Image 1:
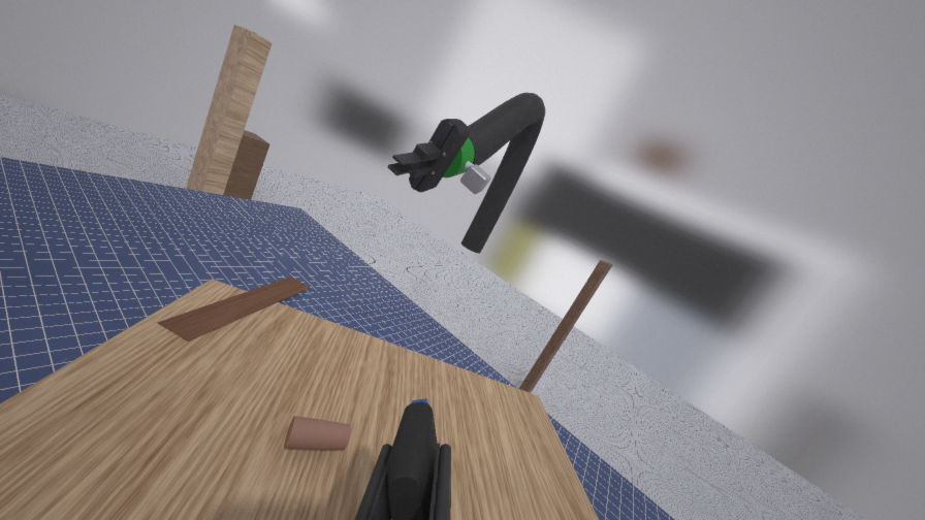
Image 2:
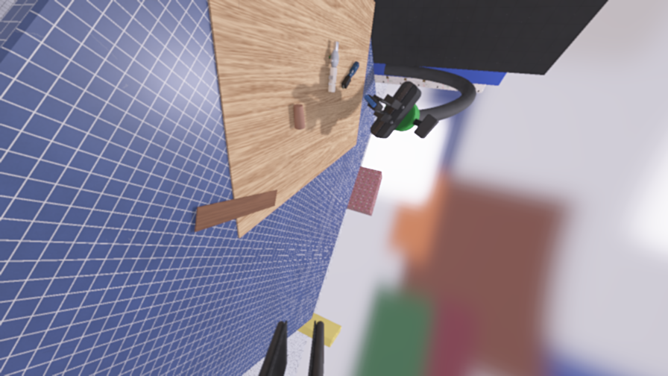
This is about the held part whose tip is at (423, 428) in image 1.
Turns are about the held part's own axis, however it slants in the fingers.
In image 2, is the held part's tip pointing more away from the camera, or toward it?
toward
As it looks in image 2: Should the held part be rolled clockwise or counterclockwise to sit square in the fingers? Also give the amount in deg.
counterclockwise, 8°
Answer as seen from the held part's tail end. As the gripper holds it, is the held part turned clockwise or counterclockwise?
counterclockwise
